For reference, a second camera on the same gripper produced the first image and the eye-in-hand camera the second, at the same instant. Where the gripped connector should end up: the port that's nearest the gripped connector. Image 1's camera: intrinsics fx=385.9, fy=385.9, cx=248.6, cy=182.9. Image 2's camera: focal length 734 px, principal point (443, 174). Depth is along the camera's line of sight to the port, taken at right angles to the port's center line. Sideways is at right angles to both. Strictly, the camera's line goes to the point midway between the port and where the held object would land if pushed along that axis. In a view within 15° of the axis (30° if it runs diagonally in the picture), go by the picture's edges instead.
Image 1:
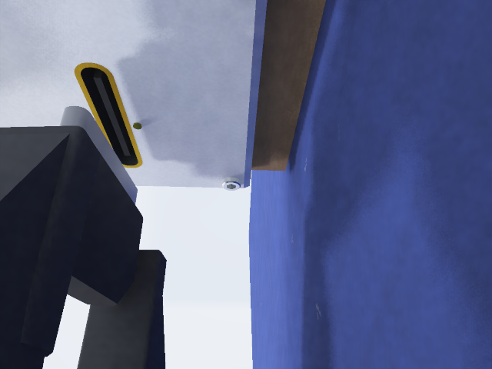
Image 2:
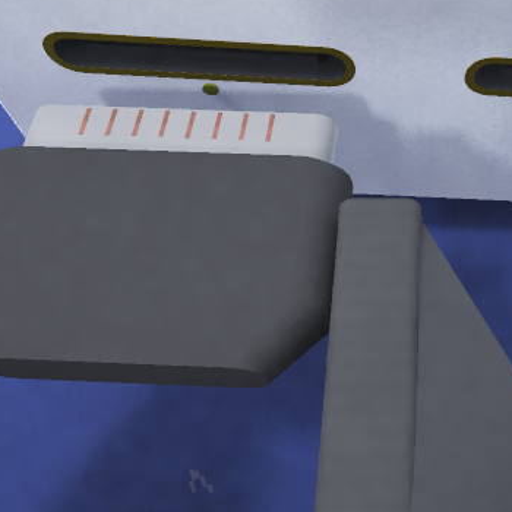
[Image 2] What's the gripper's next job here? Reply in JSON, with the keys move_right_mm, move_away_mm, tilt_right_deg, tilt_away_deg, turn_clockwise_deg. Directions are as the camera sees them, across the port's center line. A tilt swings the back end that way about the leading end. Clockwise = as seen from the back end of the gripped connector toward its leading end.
{"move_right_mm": 0.0, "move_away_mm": -0.1, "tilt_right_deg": 2, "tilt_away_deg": 0, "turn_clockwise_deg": 5}
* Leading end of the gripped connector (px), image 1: (106, 156)
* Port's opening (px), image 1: (113, 124)
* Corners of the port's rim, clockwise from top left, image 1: (77, 67), (105, 68), (139, 165), (120, 164)
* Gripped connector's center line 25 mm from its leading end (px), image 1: (82, 269)
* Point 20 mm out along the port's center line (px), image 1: (96, 201)
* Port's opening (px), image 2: (202, 60)
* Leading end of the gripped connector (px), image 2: (188, 120)
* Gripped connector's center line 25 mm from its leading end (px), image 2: (130, 332)
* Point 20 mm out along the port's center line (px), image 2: (168, 206)
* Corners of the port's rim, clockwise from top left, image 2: (49, 37), (343, 54), (344, 81), (65, 65)
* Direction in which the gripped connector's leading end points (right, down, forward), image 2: [0.04, -0.85, 0.52]
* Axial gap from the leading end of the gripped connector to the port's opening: 8.8 mm
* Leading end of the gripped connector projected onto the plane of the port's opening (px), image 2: (202, 60)
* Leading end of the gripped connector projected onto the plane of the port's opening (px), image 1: (114, 124)
